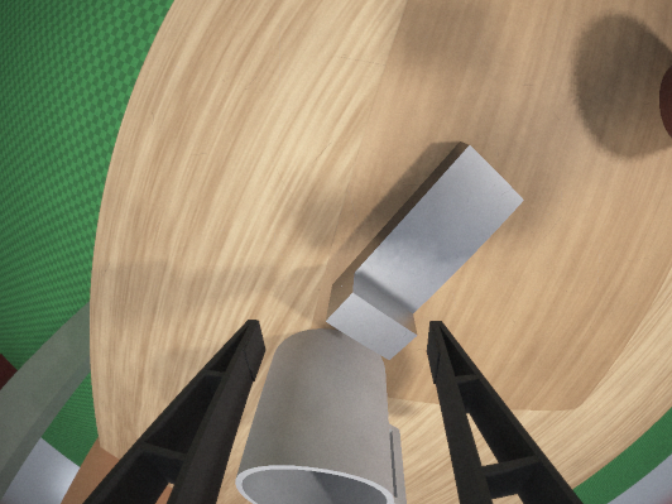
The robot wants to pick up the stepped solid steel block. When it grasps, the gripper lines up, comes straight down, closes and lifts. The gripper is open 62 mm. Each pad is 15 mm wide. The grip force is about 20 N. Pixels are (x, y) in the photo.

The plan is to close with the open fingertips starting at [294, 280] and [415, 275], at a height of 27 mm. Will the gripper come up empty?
Yes
